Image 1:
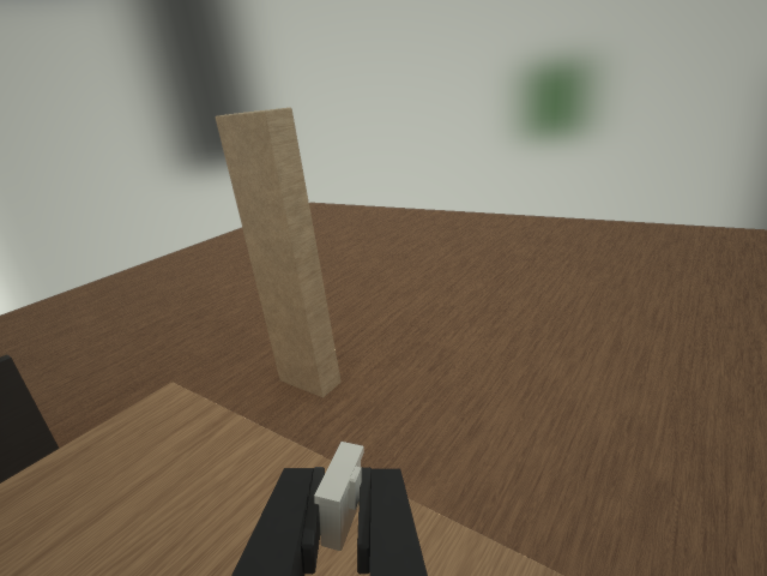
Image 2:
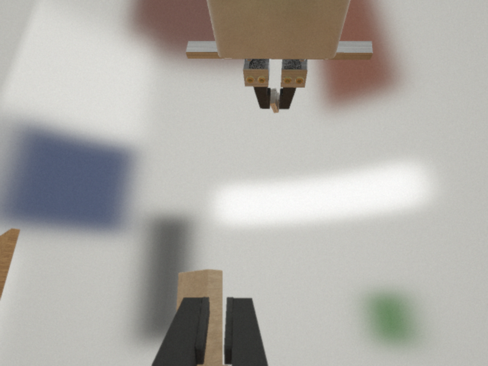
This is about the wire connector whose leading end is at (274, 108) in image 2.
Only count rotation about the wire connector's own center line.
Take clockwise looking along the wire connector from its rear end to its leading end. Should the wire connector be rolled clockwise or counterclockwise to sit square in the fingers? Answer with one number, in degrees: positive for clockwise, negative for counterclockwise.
-16

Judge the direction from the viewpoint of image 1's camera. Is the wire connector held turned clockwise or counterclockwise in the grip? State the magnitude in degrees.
Clockwise, 16 degrees

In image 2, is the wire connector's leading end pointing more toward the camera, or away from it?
Toward

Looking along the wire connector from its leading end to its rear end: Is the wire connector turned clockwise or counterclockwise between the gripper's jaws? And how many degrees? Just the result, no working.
Counterclockwise, 16 degrees
